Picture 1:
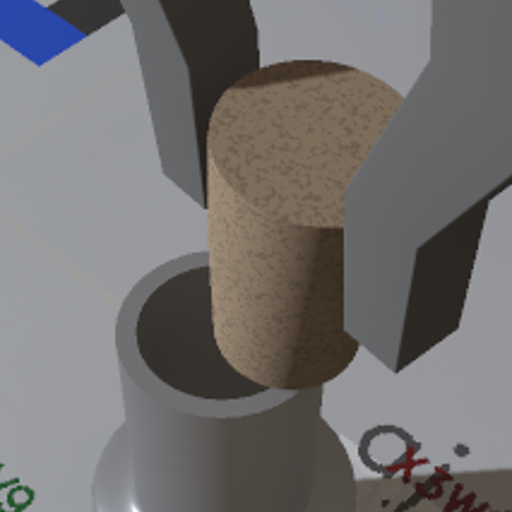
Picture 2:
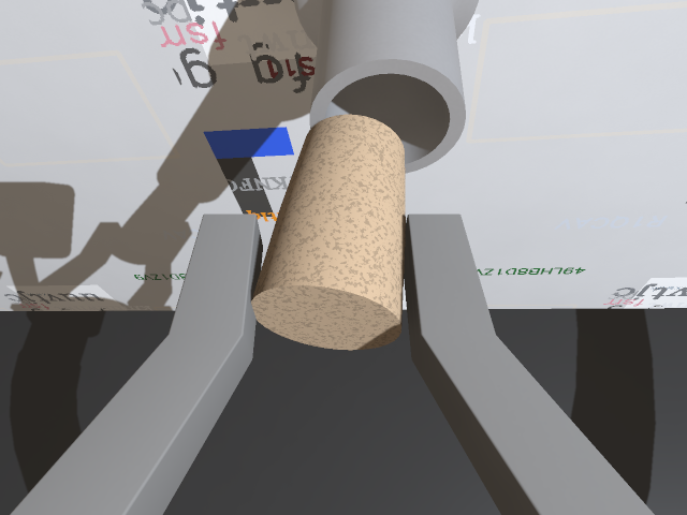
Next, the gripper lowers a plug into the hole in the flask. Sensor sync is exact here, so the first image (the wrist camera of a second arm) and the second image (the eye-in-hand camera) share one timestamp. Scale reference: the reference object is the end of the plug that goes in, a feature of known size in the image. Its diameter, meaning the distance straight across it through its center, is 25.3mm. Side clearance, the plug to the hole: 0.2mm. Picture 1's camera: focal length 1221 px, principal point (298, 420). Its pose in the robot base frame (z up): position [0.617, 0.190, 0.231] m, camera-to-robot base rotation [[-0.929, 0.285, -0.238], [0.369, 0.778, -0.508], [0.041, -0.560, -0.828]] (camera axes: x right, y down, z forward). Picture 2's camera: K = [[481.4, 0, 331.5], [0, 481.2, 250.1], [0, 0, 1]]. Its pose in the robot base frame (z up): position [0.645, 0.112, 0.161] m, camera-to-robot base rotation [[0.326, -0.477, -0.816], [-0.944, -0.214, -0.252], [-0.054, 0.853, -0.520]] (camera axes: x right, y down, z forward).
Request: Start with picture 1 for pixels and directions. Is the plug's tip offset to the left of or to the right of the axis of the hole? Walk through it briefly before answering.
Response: Tip at (287, 326), hole at (222, 329)
Gap along the axis ≈ 1.2 mm
Pushed straight in, it lands at (287, 331)
Its miss has a component of 65.0 px to the right
Scale that way ≈ 6.67 px/mm
Offset = 65.0 / 6.67 = 9.7 mm
So: right
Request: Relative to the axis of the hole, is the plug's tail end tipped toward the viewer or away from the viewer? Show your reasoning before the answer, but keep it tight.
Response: Tip at (287, 326)
30 mm back along its center line: (309, 195)
If it were straight, that would be at (295, 181)
The difference has a component of 12.3 px toward the viewer
At about 5.61 px/mm, that's 12.3 / 5.61 = 2.2 mm
Its tail end leans asin(2.2 / 30) = 4° that way, so its tip points away from the viewer
So: toward
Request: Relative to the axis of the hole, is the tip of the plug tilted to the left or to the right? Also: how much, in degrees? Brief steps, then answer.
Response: Tip at (287, 326)
30 mm back along its center line: (309, 195)
If it were straight, that would be at (295, 181)
The difference has a component of 14.4 px to the right
At about 7.77 px/mm, that's 14.4 / 7.77 = 1.9 mm
Its tail end leans asin(1.9 / 30) = 4° that way, so its tip points to the left
So: left, 4°
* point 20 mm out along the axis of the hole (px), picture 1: (220, 238)
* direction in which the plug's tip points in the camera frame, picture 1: [-0.10, 0.50, 0.86]
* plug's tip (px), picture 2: (353, 153)
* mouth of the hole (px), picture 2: (386, 125)
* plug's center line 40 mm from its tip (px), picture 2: (325, 320)
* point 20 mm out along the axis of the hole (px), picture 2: (386, 202)
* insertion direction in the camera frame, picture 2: [0.05, -0.85, 0.52]
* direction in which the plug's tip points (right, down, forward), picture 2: [0.15, -0.84, 0.51]
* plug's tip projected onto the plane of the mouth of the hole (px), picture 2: (354, 149)
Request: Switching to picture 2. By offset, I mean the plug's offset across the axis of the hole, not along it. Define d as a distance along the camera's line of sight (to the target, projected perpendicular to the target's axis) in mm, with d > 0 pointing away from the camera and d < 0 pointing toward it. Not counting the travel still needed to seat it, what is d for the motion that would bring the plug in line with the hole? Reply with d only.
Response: -7.0
